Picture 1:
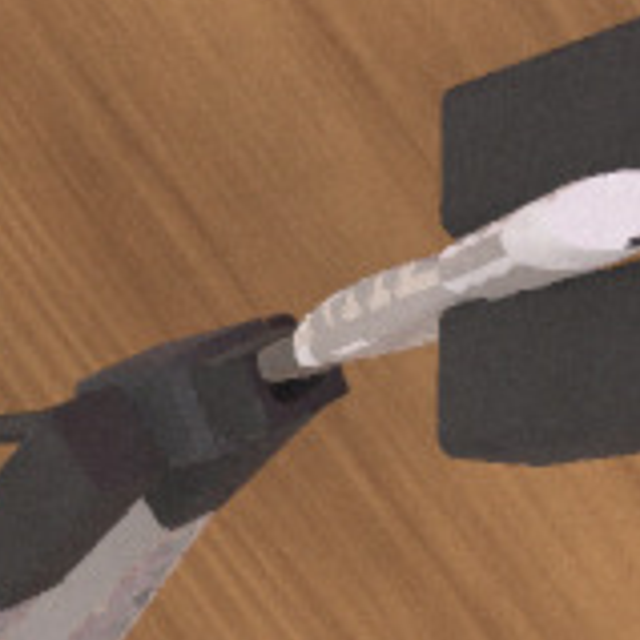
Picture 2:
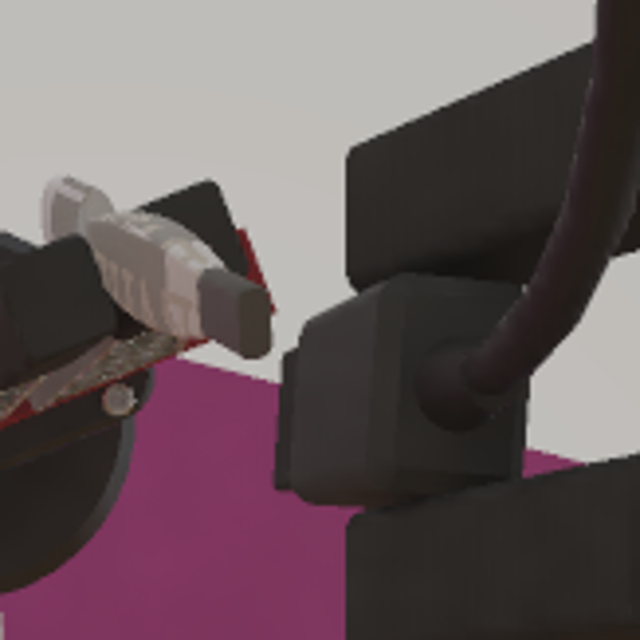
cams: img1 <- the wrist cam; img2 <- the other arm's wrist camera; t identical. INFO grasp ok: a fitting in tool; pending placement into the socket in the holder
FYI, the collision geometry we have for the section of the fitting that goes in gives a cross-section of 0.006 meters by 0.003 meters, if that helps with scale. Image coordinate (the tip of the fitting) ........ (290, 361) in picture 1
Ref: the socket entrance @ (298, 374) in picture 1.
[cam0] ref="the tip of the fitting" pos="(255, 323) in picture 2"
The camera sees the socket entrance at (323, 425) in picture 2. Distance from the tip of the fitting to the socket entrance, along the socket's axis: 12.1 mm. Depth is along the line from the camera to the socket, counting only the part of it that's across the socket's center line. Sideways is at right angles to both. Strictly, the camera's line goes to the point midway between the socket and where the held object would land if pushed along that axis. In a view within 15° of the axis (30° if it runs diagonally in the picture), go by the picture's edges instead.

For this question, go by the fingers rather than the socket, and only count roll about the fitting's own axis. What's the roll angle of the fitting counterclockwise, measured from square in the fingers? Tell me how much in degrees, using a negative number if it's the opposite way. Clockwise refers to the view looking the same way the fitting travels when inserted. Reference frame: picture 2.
12

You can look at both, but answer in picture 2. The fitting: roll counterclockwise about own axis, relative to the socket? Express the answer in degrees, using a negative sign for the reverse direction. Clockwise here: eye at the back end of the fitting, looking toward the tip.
-14

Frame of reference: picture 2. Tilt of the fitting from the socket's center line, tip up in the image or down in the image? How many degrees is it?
18 degrees down

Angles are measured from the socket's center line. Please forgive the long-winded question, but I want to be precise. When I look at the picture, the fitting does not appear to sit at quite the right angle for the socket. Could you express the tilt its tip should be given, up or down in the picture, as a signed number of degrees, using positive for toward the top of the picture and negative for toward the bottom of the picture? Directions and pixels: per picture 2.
+18°

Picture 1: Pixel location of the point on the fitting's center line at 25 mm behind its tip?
(389, 316)

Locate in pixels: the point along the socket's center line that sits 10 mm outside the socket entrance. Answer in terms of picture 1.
(363, 360)

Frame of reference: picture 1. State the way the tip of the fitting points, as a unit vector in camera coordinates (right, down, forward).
[-0.25, -0.02, 0.97]

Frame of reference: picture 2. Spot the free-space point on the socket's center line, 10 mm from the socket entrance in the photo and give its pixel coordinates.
(289, 435)

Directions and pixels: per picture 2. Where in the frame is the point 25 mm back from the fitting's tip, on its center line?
(165, 276)

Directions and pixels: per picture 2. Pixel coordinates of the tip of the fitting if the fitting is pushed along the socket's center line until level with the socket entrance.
(294, 302)

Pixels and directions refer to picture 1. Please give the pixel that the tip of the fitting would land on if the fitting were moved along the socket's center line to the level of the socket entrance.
(213, 378)
